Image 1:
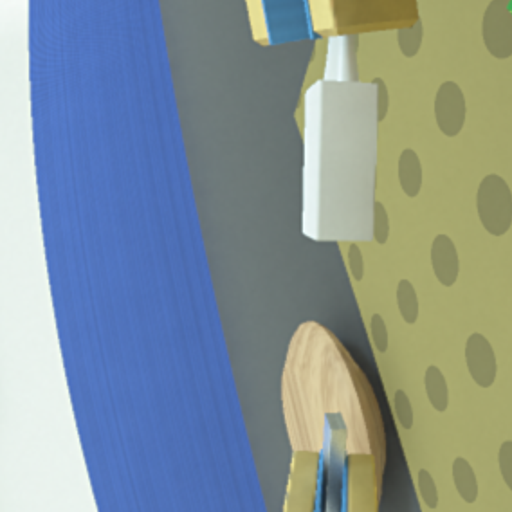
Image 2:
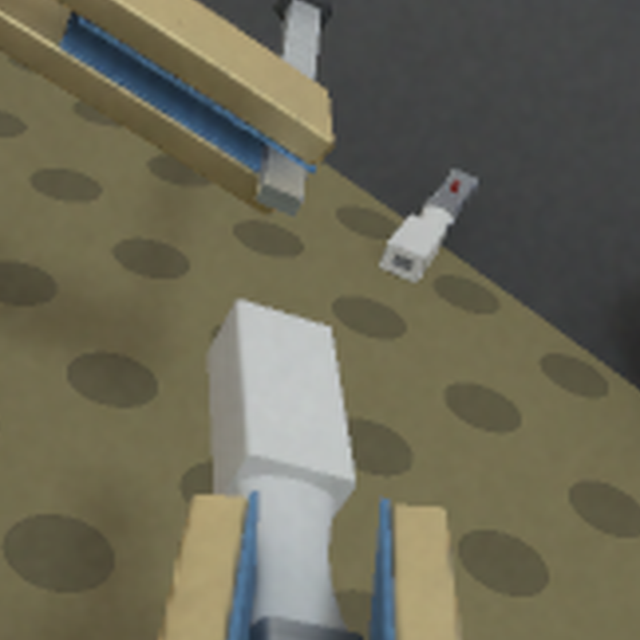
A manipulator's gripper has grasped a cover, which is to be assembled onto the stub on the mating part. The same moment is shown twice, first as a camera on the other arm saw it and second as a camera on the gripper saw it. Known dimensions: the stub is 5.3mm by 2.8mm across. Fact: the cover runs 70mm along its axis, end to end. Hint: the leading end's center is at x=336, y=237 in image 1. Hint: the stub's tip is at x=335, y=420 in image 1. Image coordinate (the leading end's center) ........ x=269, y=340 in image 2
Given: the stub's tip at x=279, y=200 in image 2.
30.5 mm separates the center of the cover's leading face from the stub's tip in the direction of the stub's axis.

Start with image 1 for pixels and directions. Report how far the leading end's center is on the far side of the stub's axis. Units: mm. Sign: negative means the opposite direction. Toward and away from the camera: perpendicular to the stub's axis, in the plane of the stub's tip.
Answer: -0.2
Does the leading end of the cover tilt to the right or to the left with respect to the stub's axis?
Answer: Right
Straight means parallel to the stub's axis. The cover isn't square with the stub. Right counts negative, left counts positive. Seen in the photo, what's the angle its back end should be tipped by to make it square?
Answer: -2°
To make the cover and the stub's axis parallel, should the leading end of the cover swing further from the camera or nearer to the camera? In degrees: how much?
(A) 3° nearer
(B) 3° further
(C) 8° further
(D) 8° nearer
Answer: C
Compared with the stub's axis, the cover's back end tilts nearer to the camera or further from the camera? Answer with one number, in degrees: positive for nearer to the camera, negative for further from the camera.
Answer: -8
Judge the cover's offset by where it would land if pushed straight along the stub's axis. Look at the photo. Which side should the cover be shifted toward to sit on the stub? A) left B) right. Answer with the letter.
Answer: B
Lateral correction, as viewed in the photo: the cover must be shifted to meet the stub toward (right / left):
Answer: Right
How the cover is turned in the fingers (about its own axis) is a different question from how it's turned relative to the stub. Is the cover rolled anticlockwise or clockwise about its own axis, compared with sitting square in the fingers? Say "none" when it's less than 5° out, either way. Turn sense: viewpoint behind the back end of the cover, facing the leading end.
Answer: Clockwise
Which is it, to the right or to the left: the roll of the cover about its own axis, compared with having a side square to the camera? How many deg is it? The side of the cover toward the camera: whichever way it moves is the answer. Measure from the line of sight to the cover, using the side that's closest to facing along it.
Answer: 13° right
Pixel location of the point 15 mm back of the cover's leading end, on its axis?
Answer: x=339, y=132
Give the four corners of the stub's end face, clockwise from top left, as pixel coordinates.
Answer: x=324, y=413, x=340, y=412, x=347, y=428, x=330, y=430
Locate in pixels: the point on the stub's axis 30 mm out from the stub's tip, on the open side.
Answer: x=348, y=241
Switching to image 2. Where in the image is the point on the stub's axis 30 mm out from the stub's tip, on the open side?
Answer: x=260, y=349
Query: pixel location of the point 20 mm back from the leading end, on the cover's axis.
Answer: x=284, y=484
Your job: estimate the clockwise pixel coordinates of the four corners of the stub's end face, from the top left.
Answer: x=264, y=183, x=303, y=200, x=293, y=217, x=254, y=200
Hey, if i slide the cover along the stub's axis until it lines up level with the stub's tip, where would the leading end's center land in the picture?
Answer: x=286, y=189
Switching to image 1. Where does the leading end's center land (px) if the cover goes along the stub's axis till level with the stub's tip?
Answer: x=325, y=420
